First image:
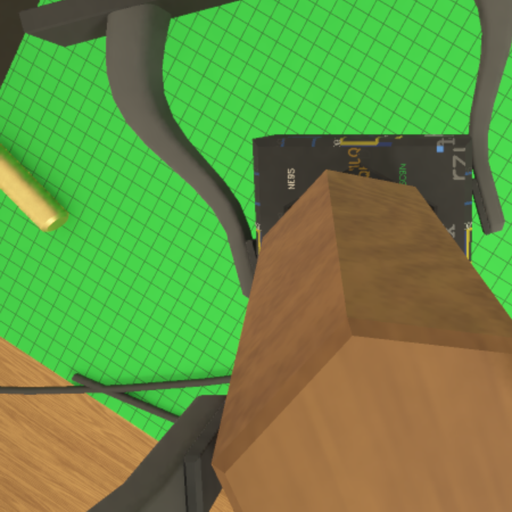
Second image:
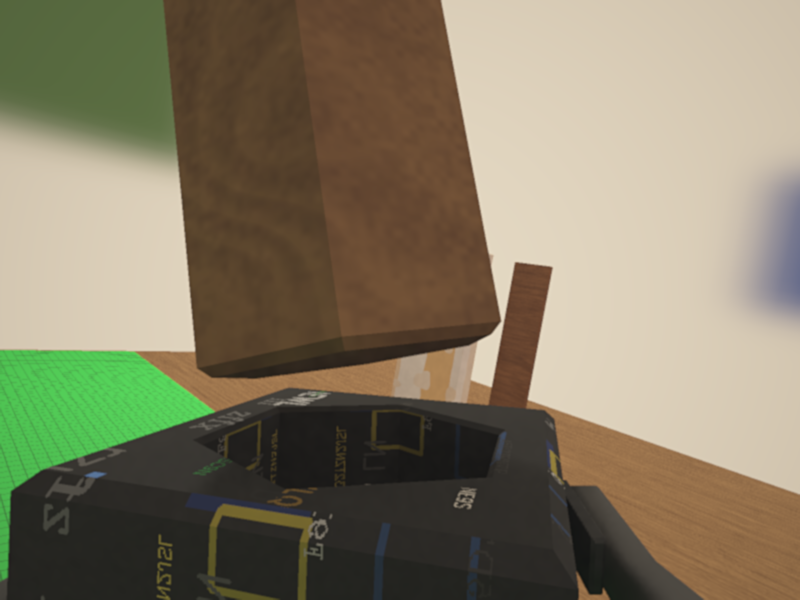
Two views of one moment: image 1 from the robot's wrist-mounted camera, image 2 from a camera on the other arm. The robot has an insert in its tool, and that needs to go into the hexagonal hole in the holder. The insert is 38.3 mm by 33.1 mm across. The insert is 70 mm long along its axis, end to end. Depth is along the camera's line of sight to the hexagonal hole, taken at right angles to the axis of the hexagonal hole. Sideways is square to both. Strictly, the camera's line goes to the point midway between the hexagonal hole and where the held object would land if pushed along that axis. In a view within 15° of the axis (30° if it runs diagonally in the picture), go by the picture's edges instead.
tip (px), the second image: (358, 359)
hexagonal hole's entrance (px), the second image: (361, 434)
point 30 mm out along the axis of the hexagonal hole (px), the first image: (338, 290)
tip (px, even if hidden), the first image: (354, 249)
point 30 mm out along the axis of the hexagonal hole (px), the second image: (369, 204)
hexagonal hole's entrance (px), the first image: (361, 249)
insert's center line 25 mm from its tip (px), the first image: (365, 298)
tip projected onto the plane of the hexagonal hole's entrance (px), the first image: (360, 239)
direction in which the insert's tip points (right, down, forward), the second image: [0.15, 0.98, -0.16]
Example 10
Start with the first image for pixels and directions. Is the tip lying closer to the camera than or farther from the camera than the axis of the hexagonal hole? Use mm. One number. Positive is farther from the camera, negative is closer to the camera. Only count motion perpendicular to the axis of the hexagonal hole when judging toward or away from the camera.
-2.0
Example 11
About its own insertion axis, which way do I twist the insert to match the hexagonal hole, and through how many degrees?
Clockwise, through 16 degrees.
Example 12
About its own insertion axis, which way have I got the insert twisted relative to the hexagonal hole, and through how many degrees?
Counterclockwise, through 16 degrees.
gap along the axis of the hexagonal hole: 10.0 mm
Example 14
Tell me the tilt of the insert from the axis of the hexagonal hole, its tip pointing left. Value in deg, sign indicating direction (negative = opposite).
+14
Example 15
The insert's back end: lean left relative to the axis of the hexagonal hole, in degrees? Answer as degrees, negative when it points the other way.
-14
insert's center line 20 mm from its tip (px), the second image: (337, 208)
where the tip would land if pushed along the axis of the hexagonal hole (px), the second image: (355, 439)
